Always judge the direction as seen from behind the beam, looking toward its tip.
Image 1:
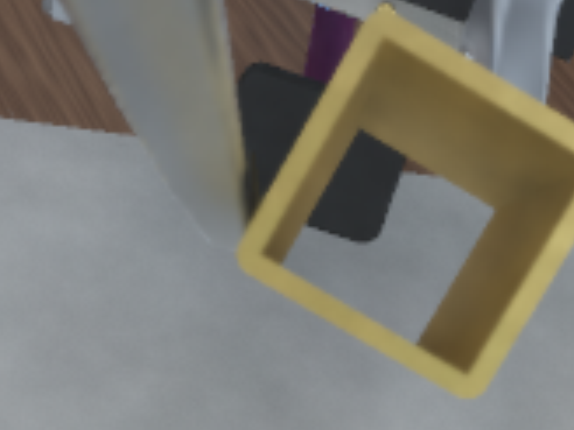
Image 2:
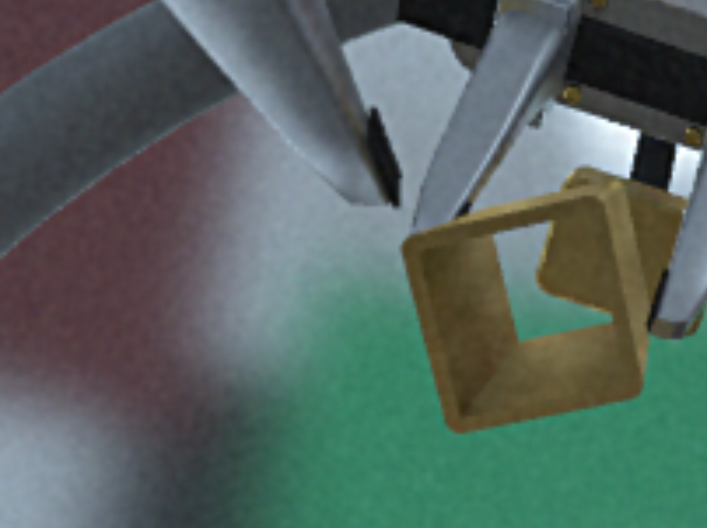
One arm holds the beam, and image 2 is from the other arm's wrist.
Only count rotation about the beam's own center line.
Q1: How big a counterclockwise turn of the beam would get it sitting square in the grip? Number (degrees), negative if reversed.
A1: +31
